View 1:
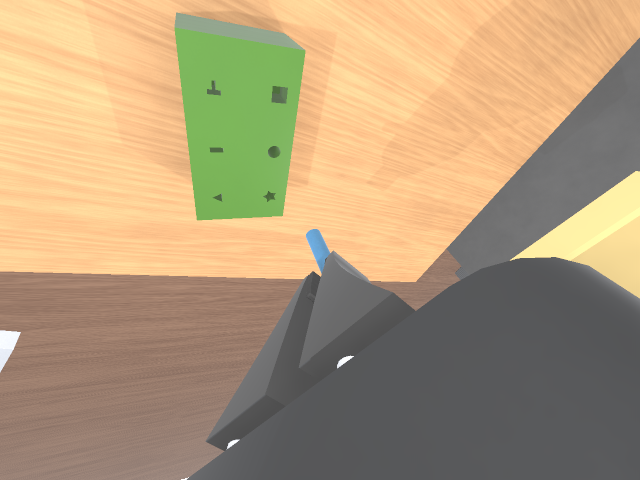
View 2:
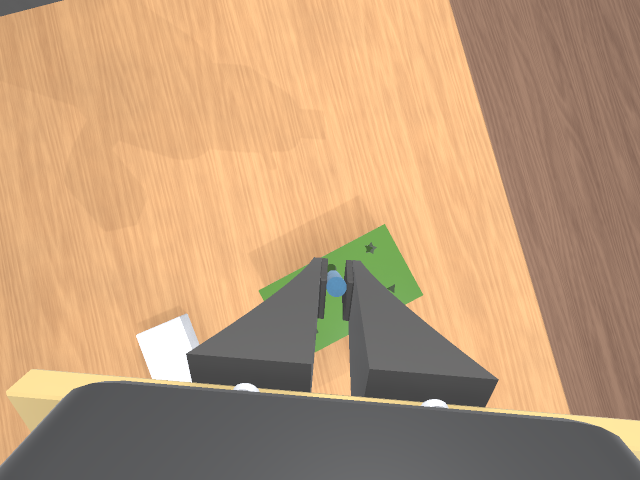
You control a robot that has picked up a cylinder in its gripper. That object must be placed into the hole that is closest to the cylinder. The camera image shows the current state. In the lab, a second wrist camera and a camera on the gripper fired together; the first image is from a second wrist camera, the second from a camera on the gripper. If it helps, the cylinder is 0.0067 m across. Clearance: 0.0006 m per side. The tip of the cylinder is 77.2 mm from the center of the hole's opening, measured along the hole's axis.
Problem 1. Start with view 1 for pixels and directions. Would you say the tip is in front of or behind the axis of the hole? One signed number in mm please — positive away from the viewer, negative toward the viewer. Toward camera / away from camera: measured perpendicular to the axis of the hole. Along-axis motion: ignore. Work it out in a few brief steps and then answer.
Tip at (313, 234), hole at (274, 152)
Gap along the axis ≈ 77.2 mm
Pushed straight in, it lands at (274, 151)
Its miss has a component of 0.5 px toward the viewer
Scale that way ≈ 1.5 px/mm
Offset = 0.5 / 1.5 = 0.3 mm
=> -0.3
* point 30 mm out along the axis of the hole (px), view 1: (285, 177)
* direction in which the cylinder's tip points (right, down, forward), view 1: [-0.32, -0.68, 0.66]
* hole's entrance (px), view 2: (331, 269)
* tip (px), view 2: (333, 277)
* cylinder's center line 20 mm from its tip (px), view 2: (334, 281)
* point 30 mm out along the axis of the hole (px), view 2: (332, 271)
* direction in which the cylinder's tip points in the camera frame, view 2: [0.02, 0.05, 1.00]
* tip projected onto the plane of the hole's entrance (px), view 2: (330, 269)
